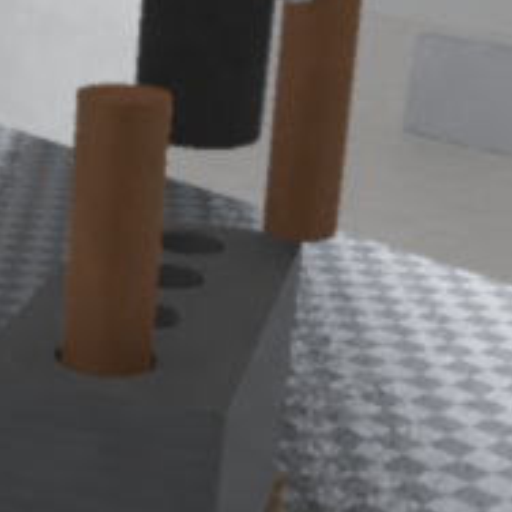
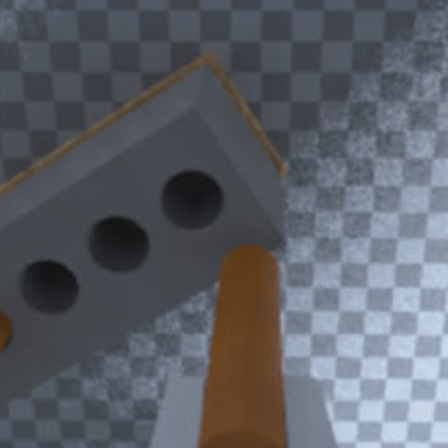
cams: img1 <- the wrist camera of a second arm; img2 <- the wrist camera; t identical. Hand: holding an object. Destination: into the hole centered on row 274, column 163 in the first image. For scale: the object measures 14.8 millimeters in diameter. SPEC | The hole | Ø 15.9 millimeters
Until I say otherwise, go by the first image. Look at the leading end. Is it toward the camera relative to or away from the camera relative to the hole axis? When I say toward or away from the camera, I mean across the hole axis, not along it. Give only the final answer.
Away
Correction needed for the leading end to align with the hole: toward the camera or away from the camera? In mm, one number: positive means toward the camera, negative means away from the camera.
22.5
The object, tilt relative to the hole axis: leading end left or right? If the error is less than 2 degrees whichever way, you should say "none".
none
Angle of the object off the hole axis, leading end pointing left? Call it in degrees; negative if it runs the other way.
-1
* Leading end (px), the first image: [299, 230]
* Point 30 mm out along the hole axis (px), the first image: [176, 123]
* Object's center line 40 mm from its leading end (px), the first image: [318, 35]
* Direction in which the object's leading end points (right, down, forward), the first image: [-0.01, 0.94, 0.33]
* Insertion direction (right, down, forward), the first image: [-0.03, 0.95, 0.32]
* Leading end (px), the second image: [249, 271]
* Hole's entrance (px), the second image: [118, 246]
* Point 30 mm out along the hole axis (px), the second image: [96, 301]
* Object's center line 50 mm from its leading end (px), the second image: [244, 384]
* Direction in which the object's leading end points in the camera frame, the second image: [0.03, -0.37, 0.93]
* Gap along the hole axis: 4.6 mm
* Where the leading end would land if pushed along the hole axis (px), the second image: [249, 263]
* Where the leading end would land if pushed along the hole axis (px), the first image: [296, 251]
